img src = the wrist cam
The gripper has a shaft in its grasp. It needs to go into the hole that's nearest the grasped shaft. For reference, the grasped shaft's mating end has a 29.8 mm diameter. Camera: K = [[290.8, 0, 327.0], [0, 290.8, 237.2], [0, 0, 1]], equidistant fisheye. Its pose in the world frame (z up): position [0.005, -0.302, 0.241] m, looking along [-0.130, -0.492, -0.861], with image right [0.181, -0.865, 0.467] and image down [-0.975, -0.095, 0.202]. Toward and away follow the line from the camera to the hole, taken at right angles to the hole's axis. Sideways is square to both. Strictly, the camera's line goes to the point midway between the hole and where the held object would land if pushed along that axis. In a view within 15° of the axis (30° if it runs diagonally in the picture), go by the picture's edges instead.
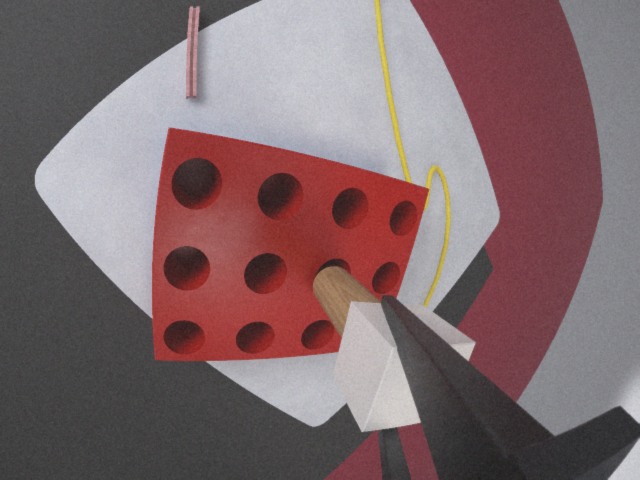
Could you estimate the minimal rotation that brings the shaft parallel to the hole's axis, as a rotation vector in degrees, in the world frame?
[13, -5, 1]

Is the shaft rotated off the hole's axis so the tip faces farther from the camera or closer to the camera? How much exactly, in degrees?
13 degrees farther

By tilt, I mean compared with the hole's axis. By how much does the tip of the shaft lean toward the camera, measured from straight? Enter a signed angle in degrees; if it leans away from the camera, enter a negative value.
-13°

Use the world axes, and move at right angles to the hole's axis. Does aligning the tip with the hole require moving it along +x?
Yes

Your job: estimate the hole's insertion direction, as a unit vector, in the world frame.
[0.11, 0.00, -0.99]

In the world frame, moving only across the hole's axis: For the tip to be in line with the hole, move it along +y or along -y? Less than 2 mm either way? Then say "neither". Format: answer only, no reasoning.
-y

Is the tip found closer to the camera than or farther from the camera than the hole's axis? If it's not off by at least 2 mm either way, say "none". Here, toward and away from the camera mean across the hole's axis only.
none

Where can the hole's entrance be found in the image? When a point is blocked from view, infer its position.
[333, 277]

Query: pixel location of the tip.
[332, 285]

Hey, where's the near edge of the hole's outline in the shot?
[321, 265]

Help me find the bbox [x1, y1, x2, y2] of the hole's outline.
[315, 258, 350, 294]

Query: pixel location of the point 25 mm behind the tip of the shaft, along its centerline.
[343, 298]

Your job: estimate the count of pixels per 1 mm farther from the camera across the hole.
1.0

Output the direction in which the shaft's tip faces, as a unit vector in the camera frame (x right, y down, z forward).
[-0.27, -0.19, 0.95]

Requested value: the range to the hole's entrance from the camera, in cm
22.2 cm

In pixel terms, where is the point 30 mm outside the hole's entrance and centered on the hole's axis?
[353, 295]

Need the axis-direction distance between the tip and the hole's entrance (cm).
0.76

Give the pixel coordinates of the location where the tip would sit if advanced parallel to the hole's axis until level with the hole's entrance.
[327, 281]

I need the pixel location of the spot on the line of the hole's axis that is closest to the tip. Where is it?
[338, 281]

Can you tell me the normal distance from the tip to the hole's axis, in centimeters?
0.54

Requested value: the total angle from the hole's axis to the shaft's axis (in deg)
14
